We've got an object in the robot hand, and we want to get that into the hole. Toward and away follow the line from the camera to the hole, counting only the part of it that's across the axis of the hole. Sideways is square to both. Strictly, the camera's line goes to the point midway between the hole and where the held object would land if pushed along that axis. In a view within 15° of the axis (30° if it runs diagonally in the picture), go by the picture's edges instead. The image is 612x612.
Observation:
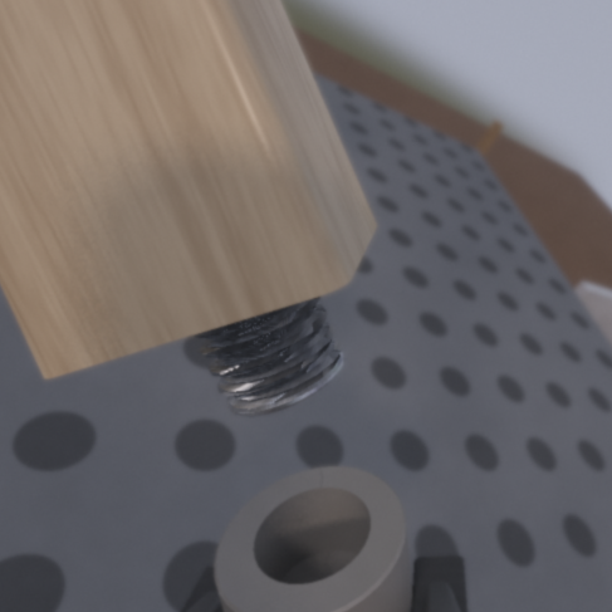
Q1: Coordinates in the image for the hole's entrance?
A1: (313, 530)
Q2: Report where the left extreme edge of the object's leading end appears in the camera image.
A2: (233, 406)
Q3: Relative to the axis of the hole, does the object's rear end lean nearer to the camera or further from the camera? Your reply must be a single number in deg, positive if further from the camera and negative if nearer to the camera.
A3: 9
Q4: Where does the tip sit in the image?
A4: (289, 382)
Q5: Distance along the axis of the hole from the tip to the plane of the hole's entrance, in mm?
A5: 25.8 mm
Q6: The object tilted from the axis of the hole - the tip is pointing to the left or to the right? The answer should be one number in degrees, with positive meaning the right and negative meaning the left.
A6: 12
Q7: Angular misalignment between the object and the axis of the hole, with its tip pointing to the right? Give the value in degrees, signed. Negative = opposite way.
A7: 12
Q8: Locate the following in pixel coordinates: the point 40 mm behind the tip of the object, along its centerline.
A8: (148, 65)
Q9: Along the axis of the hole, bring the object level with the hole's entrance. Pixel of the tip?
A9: (315, 531)
